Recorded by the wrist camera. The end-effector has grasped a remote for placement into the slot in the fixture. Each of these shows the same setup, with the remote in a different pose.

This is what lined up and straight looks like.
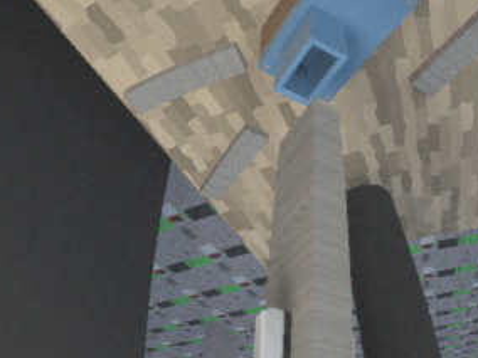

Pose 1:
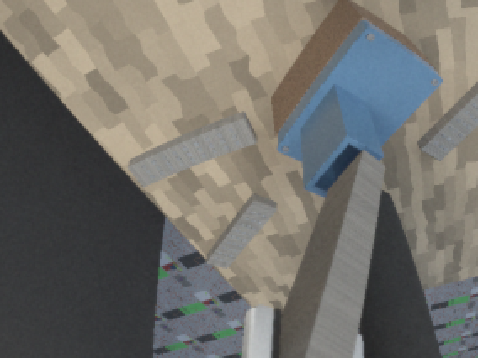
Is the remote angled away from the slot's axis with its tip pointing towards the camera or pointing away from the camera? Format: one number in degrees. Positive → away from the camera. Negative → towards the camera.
13
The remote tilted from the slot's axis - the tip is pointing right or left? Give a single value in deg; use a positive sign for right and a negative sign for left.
13
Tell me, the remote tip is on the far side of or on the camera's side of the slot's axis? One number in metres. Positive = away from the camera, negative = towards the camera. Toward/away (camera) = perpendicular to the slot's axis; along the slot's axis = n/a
-0.0065
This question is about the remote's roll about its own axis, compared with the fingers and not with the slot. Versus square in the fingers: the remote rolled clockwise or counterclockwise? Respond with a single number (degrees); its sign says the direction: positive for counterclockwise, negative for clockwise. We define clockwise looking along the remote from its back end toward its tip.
0
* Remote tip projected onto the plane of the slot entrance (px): x=352, y=161

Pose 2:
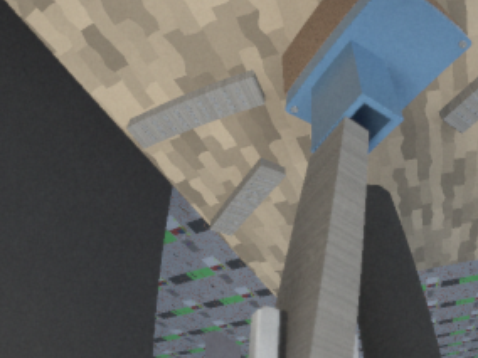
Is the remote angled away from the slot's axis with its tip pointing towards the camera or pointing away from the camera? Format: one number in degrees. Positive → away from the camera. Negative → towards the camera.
6
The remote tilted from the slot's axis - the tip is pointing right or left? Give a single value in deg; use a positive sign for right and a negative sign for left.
7
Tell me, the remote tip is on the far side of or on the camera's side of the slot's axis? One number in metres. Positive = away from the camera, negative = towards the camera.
0.0024
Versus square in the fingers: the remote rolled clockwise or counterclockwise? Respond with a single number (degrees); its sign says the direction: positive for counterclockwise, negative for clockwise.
0
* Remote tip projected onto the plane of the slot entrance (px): x=338, y=141

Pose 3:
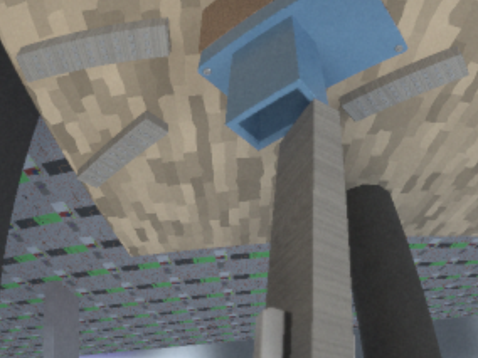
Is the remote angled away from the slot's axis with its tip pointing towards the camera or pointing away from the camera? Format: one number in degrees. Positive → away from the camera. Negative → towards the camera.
7
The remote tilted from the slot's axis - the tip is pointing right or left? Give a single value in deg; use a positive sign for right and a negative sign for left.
5
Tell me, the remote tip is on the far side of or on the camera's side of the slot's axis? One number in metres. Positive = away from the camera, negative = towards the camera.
0.0052
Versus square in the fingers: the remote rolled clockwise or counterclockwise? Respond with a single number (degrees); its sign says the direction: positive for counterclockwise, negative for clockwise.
0
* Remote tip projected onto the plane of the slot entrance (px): x=308, y=123

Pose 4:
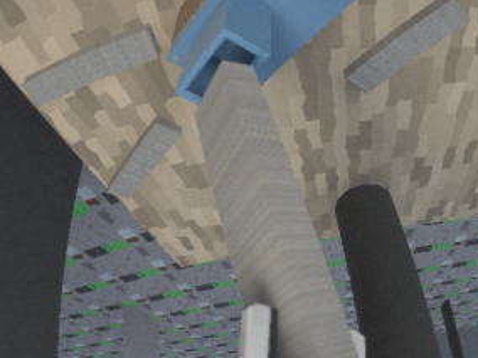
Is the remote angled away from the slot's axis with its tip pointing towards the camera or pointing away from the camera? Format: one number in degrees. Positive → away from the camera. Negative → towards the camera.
-7
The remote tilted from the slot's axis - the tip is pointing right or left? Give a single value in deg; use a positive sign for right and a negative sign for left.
-16
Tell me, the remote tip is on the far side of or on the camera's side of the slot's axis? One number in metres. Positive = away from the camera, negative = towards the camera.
-0.0036
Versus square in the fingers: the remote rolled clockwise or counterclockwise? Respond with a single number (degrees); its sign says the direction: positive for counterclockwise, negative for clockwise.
-1
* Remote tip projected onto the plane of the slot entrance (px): x=225, y=68

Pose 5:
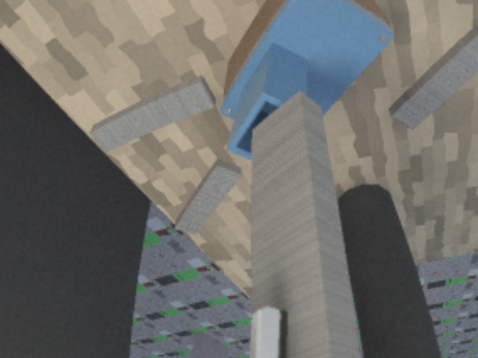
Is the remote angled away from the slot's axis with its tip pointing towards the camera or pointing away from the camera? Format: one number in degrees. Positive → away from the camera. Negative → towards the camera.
-3
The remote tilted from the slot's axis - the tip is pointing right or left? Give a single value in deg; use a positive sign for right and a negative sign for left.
-5
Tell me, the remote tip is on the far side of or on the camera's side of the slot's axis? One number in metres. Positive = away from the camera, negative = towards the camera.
-0.0197
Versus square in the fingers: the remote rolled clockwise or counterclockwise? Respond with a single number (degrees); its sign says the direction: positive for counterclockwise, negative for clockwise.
-15
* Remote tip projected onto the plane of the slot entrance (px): x=286, y=103

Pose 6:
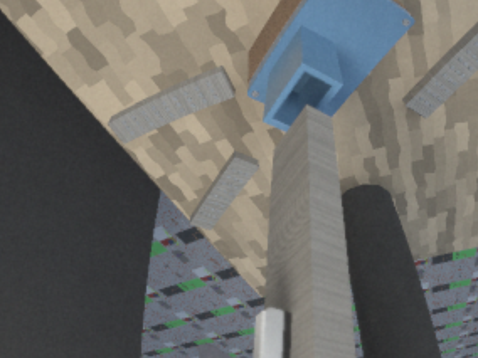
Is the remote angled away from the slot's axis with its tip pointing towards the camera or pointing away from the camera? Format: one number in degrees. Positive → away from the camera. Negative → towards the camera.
0
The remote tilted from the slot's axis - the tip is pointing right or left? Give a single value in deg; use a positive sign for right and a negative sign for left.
0
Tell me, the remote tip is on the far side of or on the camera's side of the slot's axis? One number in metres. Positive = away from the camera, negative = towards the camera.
0.0002
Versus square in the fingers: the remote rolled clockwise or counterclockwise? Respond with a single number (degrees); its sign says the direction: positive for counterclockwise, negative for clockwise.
0
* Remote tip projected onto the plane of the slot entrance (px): x=301, y=103

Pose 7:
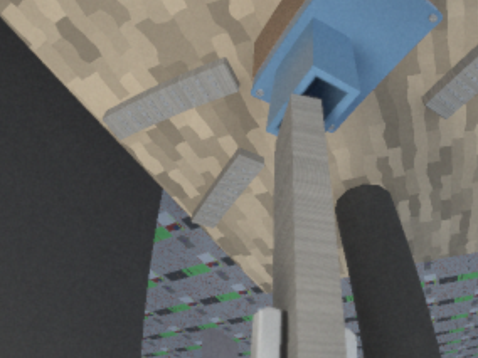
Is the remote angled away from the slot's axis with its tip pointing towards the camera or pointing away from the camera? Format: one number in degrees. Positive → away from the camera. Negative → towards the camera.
-2
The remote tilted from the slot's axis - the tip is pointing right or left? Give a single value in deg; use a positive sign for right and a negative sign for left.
-3
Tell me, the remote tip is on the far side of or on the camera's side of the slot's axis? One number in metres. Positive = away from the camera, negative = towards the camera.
0.0052
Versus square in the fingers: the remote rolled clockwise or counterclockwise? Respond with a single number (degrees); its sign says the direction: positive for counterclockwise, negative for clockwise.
15
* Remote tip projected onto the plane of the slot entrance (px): x=296, y=120
